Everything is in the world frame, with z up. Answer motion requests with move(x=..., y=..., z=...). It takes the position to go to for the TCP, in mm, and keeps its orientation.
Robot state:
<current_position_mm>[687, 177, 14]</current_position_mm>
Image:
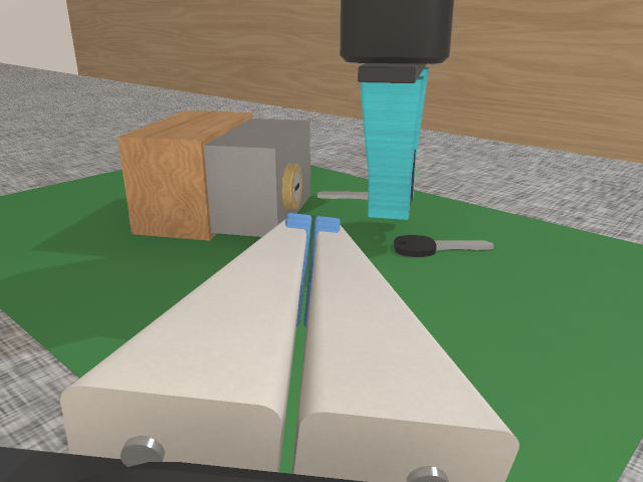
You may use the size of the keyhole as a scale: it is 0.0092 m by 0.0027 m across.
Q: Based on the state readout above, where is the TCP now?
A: [687, 177, 14]
